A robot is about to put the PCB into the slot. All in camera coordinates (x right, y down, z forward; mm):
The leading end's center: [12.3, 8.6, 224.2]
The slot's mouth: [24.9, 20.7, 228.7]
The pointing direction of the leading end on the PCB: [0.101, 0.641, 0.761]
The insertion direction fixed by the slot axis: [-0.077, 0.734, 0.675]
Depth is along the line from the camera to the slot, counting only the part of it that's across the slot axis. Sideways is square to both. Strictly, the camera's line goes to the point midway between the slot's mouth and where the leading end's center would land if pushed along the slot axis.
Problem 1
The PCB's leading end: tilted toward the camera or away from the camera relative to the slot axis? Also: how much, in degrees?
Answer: Away, 9°

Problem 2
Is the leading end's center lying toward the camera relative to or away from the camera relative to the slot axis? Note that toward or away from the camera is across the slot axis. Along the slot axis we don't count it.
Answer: Away

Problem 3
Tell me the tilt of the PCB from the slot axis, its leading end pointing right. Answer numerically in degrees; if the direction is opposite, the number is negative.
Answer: 9

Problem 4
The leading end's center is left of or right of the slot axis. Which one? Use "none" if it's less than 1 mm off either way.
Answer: Left
